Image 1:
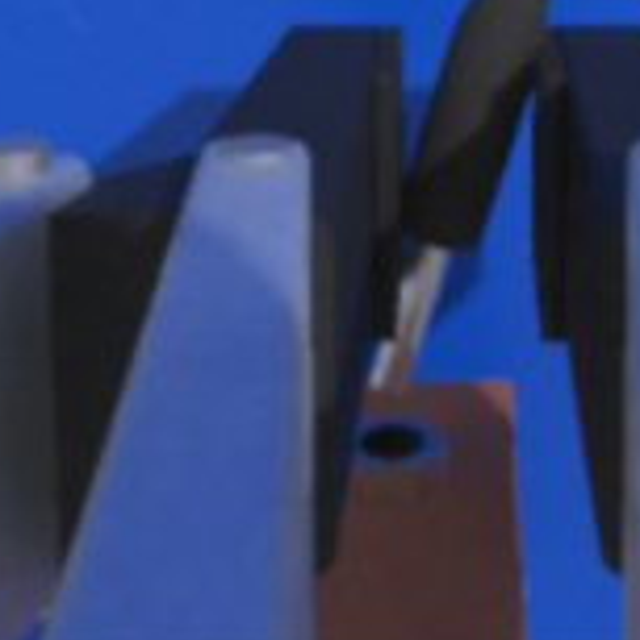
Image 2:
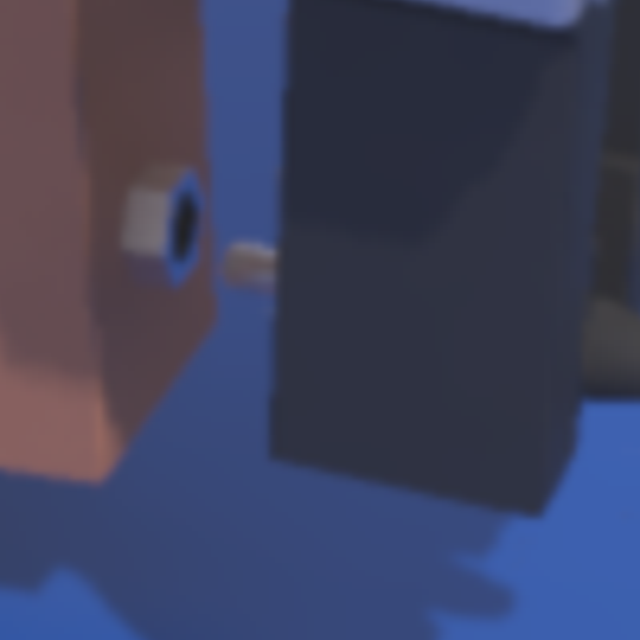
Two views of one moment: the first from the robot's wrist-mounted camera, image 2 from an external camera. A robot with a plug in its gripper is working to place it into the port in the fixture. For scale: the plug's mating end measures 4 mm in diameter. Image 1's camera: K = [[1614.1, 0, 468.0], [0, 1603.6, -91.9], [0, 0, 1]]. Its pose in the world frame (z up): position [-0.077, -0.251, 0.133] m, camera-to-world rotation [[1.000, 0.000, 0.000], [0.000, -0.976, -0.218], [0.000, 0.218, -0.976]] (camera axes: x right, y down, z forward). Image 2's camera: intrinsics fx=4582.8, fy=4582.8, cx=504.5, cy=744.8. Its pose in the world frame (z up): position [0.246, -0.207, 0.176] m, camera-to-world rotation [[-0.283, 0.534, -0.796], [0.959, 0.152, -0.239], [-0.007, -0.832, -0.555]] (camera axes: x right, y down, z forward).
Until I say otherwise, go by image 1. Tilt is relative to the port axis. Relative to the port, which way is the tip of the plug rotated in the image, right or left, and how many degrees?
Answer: Left, 16 degrees

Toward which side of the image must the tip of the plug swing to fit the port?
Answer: Right

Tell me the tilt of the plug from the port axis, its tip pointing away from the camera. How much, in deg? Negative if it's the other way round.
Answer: 5

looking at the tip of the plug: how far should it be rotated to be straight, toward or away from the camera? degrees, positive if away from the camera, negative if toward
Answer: -5°

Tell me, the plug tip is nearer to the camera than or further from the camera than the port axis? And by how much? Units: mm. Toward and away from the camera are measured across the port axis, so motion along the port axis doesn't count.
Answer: 3.4 mm further
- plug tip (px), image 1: (386, 386)
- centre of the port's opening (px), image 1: (391, 441)
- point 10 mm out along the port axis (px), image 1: (390, 346)
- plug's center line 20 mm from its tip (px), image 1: (444, 208)
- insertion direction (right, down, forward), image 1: [0.00, 0.98, 0.22]
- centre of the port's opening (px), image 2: (184, 227)
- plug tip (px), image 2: (231, 264)
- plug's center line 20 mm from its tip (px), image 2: (422, 309)
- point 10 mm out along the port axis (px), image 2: (294, 241)
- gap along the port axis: 3.9 mm
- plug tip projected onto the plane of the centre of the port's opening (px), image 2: (188, 258)
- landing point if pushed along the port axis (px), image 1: (387, 423)

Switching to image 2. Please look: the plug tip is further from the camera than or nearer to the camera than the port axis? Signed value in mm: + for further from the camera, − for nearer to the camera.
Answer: 2.1

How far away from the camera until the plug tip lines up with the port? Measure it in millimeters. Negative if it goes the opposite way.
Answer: -2.1
